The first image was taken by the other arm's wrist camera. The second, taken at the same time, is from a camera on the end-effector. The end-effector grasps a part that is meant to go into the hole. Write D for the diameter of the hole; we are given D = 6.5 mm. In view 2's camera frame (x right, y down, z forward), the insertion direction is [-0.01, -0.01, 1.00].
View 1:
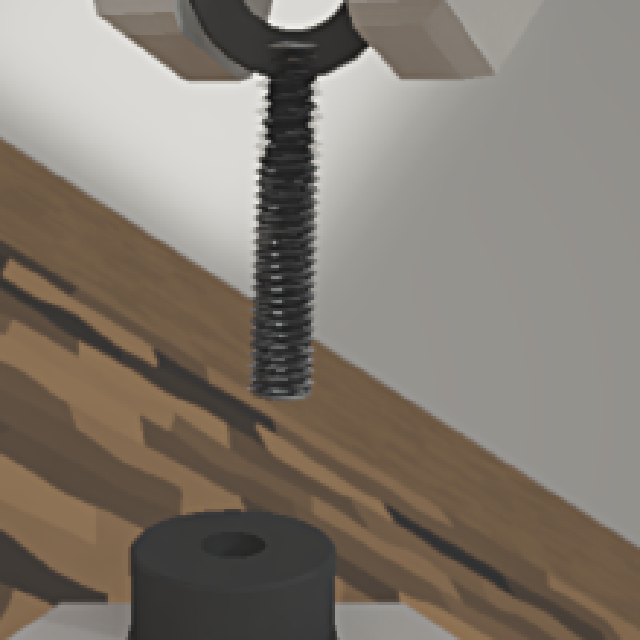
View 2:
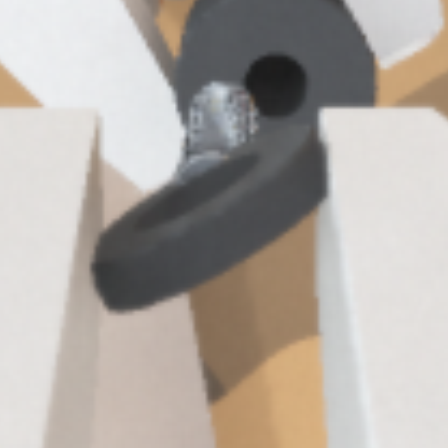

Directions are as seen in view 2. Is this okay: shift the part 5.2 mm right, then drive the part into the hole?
Yes. It's already straight, so go ahead.
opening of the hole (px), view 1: (232, 544)
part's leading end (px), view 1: (280, 393)
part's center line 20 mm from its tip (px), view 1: (287, 172)
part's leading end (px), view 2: (223, 113)
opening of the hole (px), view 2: (276, 86)
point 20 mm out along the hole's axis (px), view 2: (282, 125)
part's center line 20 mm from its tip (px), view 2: (217, 161)
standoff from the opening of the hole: 16.2 mm
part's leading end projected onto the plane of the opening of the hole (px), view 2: (223, 82)
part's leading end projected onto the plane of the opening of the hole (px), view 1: (278, 556)
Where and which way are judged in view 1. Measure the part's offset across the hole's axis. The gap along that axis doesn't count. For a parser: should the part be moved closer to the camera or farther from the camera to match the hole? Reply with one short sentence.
It should be moved farther from the camera.
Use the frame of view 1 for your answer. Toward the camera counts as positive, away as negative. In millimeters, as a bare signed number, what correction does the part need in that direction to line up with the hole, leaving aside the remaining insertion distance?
-2.7
